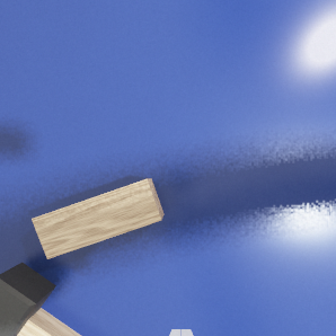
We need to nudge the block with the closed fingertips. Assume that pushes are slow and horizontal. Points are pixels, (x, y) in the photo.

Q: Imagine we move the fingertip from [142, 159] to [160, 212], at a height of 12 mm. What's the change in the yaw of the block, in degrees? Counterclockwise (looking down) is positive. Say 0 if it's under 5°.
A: -36
